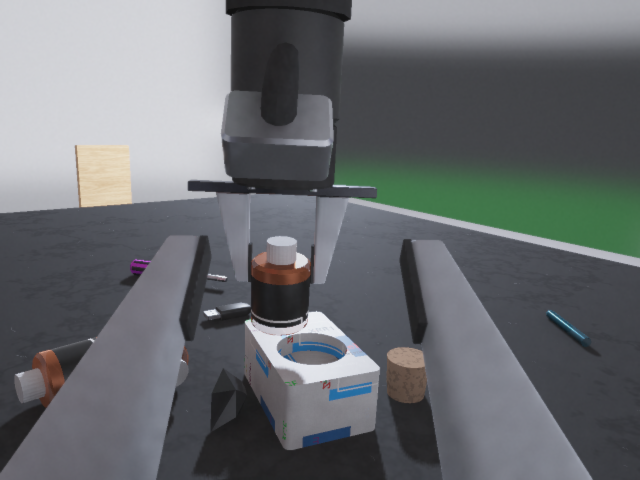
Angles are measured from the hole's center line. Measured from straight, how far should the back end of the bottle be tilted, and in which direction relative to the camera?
5.3°, away from the camera
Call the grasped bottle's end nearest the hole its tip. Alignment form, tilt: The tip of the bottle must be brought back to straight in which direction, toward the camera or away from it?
The tip must be brought back 5.3° toward the camera.
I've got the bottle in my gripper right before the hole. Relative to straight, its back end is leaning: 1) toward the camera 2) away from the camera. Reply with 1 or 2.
1
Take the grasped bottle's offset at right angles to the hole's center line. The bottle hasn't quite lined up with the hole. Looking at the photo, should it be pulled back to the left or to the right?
It should be pulled back to the right.
